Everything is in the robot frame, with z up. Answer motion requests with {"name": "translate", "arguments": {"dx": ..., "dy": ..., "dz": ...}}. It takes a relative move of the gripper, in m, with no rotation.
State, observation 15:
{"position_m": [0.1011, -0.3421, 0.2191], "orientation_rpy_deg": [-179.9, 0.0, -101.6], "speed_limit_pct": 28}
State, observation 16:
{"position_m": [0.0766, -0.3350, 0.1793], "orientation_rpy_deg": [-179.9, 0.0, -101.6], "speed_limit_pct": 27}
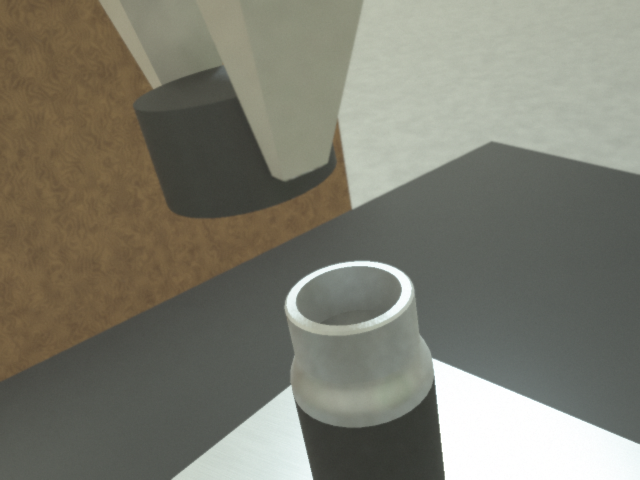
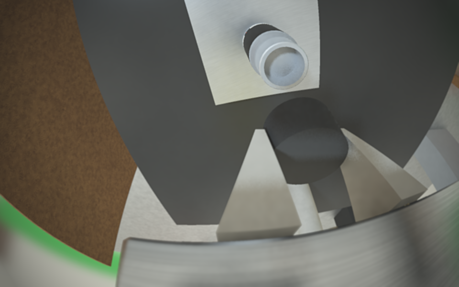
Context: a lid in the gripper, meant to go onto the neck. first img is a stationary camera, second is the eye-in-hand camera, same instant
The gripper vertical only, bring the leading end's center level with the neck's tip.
{"name": "translate", "arguments": {"dx": 0.0000, "dy": 0.0000, "dz": -0.0457}}
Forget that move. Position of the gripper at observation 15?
[0.1011, -0.3421, 0.2191]
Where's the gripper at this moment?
[0.0766, -0.3350, 0.1793]
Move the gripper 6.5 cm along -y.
{"name": "translate", "arguments": {"dx": 0.0000, "dy": -0.0650, "dz": 0.0000}}
